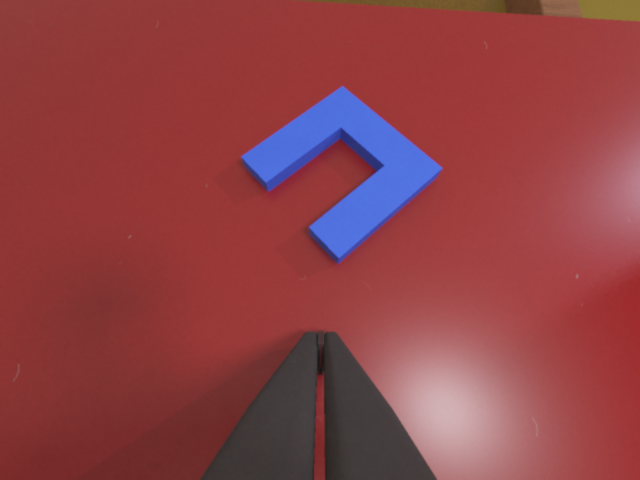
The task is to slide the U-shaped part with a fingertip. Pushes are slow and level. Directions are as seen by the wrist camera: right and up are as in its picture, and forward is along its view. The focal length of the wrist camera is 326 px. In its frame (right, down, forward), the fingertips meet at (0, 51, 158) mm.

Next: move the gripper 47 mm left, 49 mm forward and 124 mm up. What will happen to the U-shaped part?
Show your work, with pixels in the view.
The push goes from (320, 344) to (245, 124).
In the view, it goes mostly up.
The center of mass is at (346, 162).
The push's line passes left of the center of mass.
Pushing up, left of the center of mass, turns it clockwise.
Answer: It slides, and turns clockwise by about 40° (seen from above).
